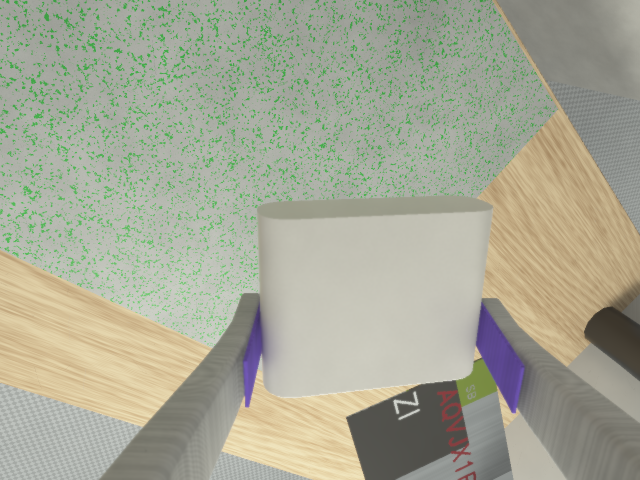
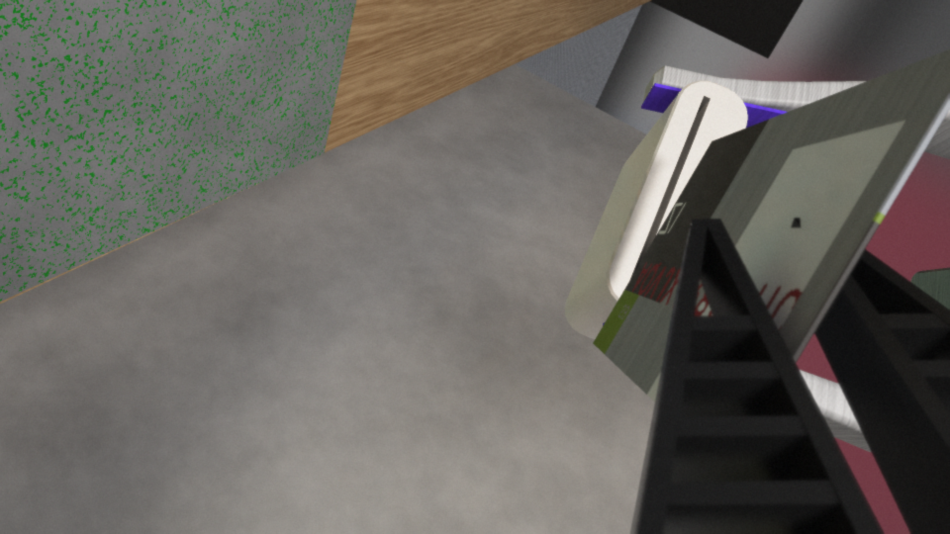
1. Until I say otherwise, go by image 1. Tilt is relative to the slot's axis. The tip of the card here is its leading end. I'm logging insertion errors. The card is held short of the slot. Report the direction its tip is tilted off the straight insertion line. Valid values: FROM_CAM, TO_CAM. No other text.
TO_CAM

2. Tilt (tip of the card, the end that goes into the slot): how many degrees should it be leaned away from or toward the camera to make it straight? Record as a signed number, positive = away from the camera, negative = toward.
3°

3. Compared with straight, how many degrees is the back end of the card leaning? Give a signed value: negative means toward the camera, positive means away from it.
+3°

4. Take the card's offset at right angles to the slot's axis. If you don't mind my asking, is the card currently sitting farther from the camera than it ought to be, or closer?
farther

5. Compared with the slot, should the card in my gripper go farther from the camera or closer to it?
It should go closer to the camera.

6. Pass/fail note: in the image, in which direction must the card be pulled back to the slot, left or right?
Left

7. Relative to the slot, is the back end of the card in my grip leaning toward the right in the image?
Yes
